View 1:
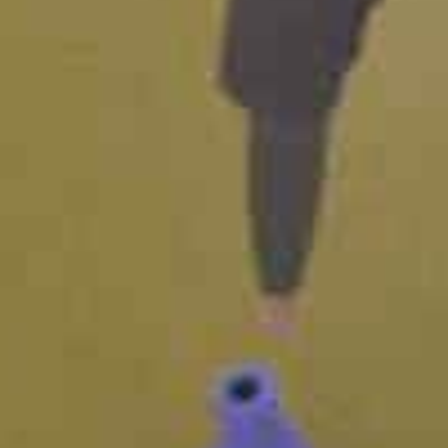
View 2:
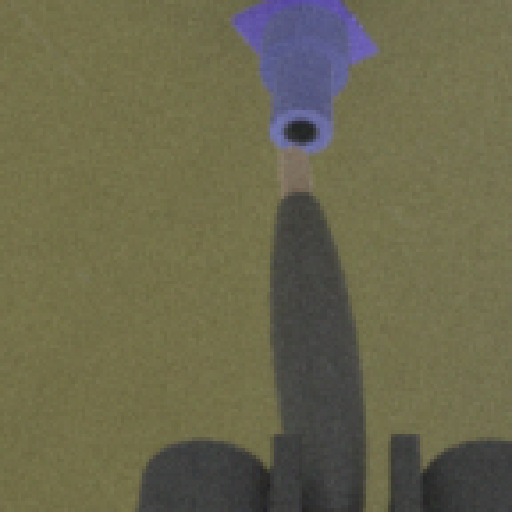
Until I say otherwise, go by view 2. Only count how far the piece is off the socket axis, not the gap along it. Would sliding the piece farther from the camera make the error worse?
No
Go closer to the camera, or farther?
Farther.
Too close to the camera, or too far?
Too close.
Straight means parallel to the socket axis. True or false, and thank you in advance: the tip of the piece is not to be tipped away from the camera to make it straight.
True
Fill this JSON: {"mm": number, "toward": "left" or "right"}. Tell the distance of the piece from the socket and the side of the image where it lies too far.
{"mm": 0.8, "toward": "left"}
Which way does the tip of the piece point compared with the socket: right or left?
Left
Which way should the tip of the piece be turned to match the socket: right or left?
Right
